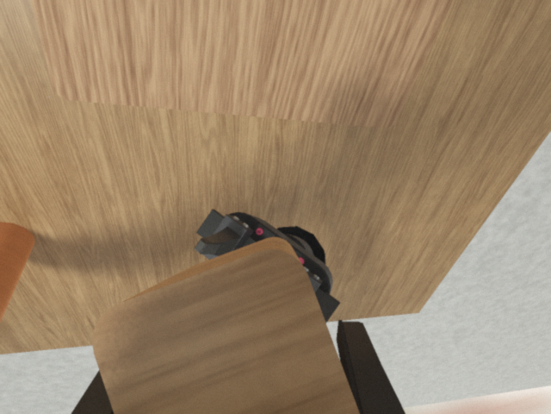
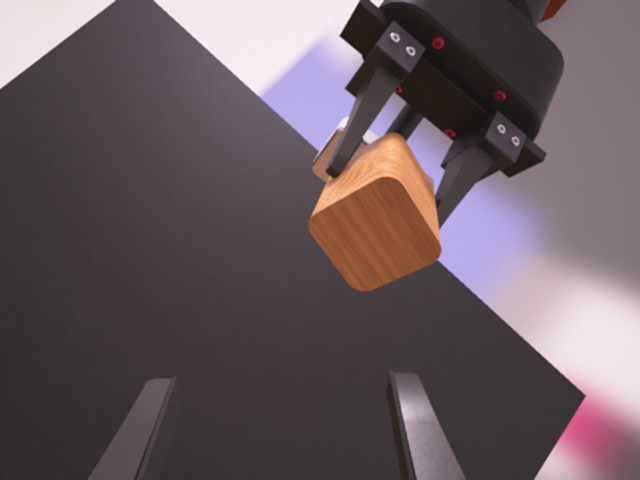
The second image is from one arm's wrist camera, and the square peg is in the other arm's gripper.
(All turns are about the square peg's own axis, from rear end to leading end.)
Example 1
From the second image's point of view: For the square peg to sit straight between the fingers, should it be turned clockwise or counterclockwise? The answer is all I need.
counterclockwise
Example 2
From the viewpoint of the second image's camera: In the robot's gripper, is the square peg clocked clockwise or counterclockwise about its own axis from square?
clockwise
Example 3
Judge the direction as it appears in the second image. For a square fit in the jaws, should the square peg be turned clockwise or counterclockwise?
counterclockwise
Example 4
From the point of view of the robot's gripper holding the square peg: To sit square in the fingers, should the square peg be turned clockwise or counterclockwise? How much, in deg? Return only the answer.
clockwise, 19 degrees
